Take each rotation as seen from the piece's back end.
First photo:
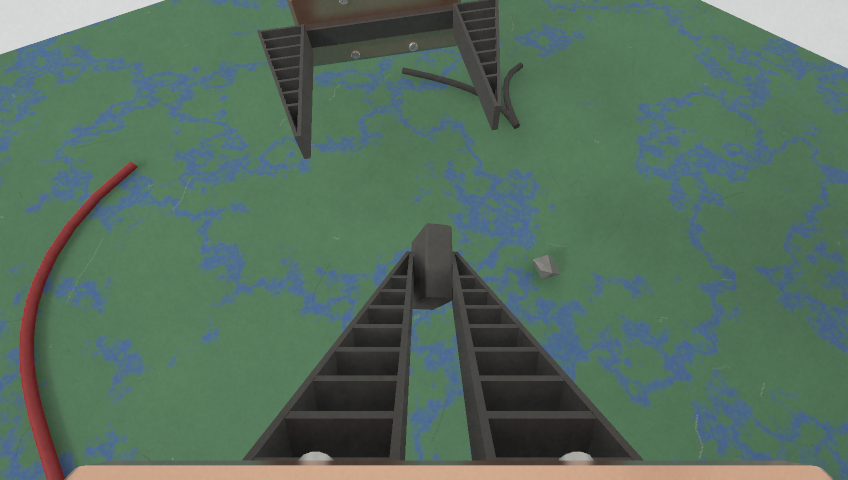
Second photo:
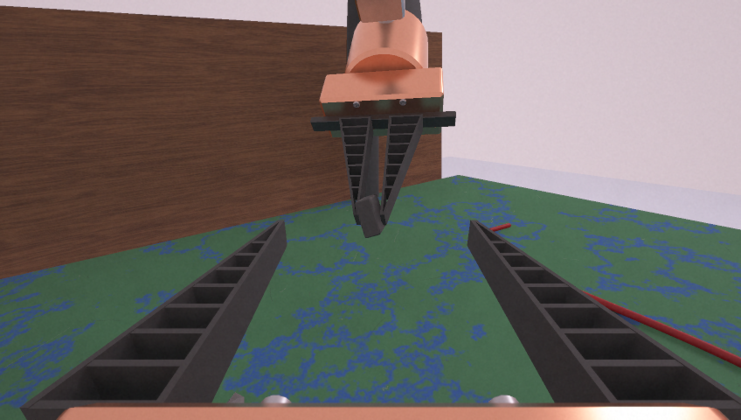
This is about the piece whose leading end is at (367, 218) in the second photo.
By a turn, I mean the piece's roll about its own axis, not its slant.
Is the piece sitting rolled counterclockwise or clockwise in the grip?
clockwise
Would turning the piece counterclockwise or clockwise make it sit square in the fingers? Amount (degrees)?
counterclockwise, 16°
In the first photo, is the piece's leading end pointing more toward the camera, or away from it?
away
